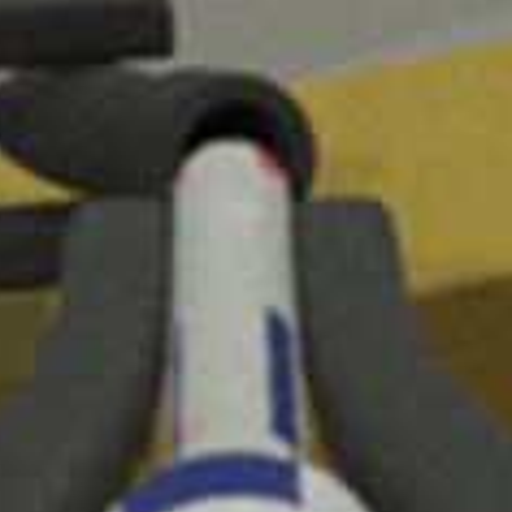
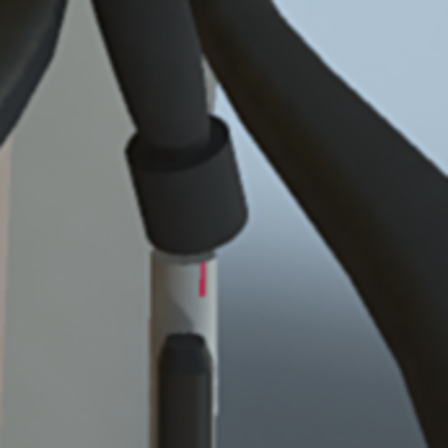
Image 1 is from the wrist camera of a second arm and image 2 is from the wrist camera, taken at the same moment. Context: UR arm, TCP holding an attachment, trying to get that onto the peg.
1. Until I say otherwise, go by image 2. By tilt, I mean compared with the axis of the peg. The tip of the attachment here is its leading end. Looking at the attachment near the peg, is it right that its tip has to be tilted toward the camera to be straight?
Yes

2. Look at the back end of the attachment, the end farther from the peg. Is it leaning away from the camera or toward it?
Toward it

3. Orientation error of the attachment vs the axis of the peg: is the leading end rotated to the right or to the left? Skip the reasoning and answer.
Right
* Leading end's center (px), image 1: (237, 158)
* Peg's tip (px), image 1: (231, 196)
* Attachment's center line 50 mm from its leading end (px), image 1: (50, 120)
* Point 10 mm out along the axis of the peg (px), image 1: (230, 149)
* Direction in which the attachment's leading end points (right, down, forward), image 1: [0.30, 0.02, -0.95]
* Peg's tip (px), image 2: (183, 254)
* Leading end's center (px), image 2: (197, 224)
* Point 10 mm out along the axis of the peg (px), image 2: (183, 161)
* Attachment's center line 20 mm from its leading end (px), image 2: (157, 63)
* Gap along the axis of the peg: 3.1 mm
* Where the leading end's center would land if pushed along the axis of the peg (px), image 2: (197, 253)
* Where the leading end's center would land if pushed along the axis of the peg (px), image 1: (237, 173)

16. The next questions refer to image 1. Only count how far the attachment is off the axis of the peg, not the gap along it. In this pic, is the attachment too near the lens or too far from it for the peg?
Too near
